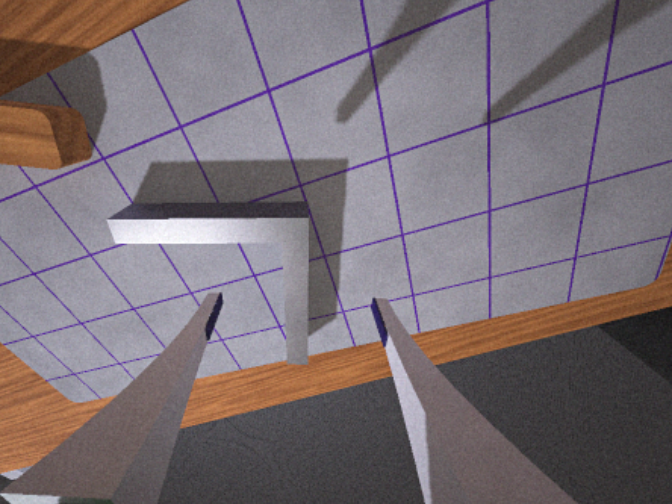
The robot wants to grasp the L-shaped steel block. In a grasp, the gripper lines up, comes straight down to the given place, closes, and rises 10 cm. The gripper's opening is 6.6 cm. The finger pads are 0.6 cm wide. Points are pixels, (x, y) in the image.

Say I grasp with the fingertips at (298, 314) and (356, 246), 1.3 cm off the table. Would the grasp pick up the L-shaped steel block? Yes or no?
No
